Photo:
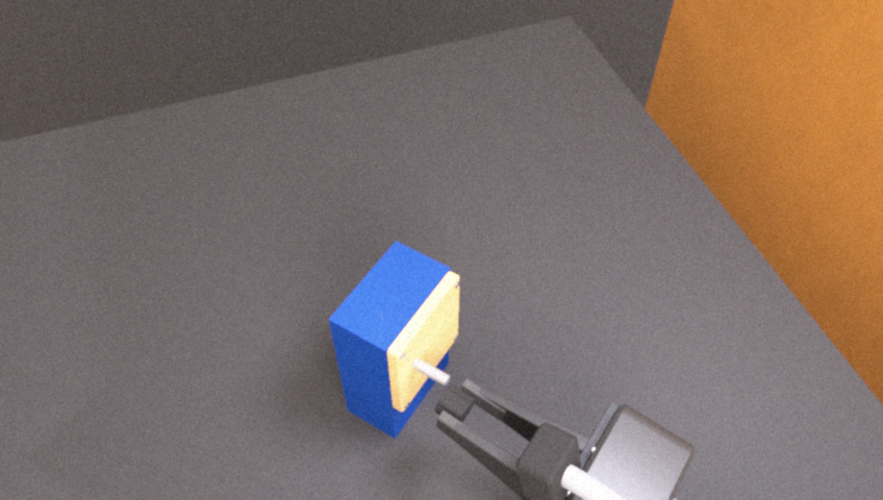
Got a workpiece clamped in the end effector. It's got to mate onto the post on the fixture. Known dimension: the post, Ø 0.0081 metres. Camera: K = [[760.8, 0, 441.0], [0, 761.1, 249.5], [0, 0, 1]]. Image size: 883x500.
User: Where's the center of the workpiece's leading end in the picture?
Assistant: (443, 398)
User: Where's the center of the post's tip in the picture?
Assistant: (447, 381)
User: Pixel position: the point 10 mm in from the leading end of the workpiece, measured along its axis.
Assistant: (455, 405)
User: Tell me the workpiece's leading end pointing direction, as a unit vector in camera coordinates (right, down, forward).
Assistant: [-0.83, -0.49, 0.27]
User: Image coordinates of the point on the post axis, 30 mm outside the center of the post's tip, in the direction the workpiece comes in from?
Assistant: (485, 402)
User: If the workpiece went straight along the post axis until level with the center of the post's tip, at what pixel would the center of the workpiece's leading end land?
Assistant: (439, 396)
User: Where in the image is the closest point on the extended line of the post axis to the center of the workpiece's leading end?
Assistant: (450, 383)
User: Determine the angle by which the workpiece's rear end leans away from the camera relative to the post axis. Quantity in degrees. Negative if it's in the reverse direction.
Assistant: 4
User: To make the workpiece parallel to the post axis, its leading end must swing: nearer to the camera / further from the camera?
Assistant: further
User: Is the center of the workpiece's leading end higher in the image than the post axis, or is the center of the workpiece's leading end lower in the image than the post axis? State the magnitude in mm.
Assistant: 11.5 mm lower
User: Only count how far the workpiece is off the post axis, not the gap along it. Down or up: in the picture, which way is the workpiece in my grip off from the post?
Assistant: down
